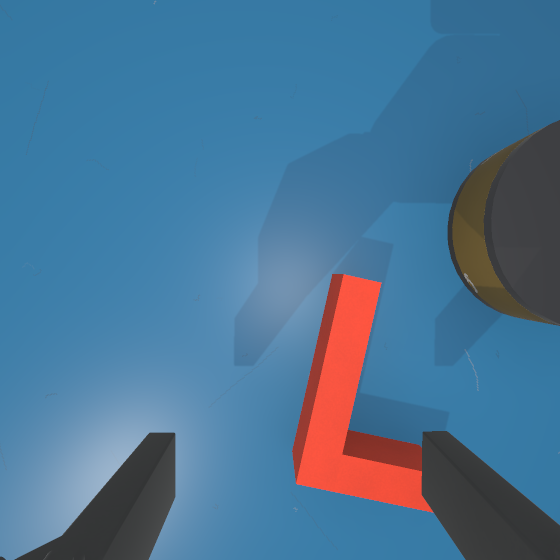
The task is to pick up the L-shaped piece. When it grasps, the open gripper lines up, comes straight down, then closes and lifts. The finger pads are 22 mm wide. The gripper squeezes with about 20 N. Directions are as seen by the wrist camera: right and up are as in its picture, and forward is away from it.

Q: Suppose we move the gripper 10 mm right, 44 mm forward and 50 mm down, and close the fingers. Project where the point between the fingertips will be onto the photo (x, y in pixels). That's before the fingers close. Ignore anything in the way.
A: [315, 524]

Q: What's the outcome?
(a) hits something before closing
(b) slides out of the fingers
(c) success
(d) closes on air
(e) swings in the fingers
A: d

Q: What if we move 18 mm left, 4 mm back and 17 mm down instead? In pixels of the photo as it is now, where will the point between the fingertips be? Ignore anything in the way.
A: [245, 522]

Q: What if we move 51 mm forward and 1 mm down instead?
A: [293, 413]
